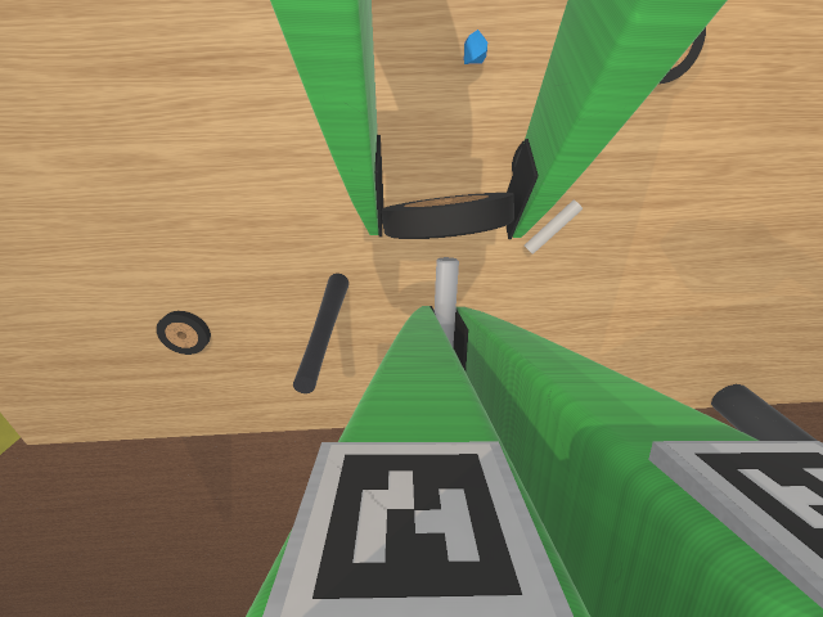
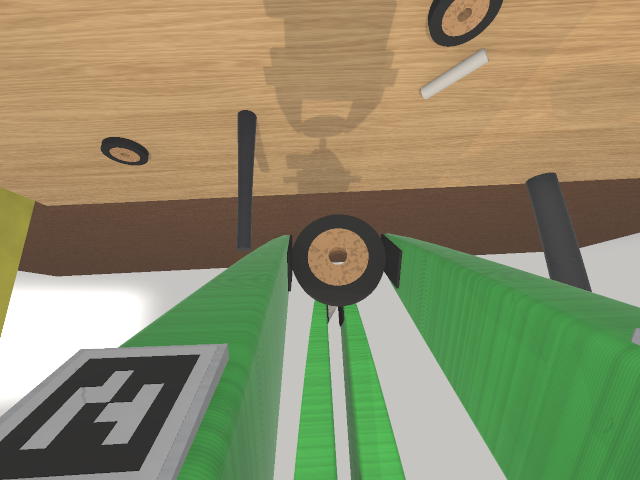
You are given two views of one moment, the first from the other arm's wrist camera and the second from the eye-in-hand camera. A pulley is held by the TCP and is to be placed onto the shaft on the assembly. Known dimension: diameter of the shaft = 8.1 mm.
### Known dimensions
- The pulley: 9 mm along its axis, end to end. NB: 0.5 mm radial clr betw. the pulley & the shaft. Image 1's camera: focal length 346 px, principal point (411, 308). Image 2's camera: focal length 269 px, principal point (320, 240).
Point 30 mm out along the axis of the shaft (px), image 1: (452, 170)
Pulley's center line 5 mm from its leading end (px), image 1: (446, 212)
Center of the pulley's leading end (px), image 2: (338, 261)
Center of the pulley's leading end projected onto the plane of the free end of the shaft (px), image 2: (336, 268)
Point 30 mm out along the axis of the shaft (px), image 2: (343, 257)
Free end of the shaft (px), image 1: (447, 259)
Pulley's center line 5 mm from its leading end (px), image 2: (338, 258)
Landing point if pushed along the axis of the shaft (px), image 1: (446, 256)
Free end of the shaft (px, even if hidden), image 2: (336, 277)
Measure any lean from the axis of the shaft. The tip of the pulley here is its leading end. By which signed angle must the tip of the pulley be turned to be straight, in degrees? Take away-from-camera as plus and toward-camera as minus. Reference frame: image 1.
-2°
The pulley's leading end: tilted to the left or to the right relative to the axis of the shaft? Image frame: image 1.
Right
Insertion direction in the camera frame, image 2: [-0.05, 0.42, 0.91]
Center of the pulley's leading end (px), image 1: (447, 226)
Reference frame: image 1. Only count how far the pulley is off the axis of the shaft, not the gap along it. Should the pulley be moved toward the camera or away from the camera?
toward the camera
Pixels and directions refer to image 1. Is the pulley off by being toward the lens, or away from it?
Away from the lens, 5 mm.
